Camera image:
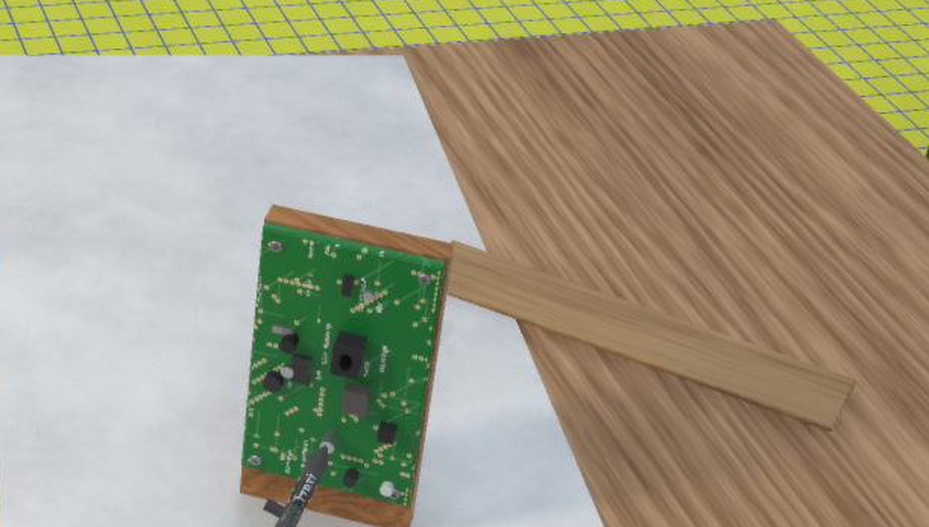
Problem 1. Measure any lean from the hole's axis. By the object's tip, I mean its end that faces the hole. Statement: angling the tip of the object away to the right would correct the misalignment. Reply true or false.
false
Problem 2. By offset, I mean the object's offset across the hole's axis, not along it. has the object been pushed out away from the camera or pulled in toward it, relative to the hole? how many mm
pushed out away from the camera, 18.2 mm
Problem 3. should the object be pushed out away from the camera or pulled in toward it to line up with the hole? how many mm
pulled in toward the camera, 18.2 mm
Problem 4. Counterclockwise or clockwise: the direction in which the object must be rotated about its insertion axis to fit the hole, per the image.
counterclockwise
